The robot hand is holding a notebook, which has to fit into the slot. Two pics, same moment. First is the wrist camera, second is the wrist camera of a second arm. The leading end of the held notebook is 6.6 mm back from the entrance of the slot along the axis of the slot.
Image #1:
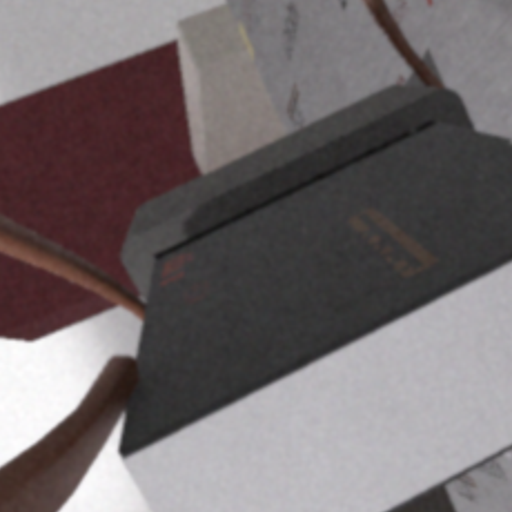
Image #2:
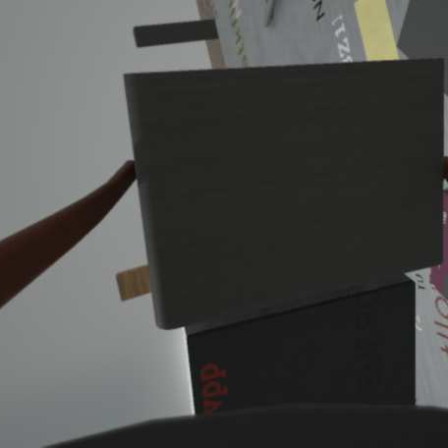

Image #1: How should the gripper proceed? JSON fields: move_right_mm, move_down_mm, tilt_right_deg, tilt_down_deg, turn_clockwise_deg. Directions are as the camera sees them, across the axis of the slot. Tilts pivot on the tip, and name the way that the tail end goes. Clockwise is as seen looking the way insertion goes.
{"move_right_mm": 0.0, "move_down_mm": 0.0, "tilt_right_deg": 0, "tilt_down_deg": 0, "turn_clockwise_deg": 0}
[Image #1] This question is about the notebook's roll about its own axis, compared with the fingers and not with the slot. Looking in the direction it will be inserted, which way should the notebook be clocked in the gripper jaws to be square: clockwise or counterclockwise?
Clockwise
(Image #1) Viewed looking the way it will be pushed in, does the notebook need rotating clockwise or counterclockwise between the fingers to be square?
clockwise
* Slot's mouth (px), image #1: [318, 230]
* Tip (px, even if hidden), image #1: [321, 235]
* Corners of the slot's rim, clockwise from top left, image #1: [152, 255], [433, 118], [473, 207], [202, 343]
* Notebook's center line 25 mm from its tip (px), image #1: [335, 253]
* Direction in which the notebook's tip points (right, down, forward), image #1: [-0.24, -0.22, 0.95]
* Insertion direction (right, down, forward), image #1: [-0.24, -0.22, 0.95]
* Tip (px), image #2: [299, 289]
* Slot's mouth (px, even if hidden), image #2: [297, 269]
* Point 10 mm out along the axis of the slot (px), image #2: [299, 299]
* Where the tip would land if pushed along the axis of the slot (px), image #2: [297, 269]
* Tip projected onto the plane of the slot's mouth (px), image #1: [318, 230]
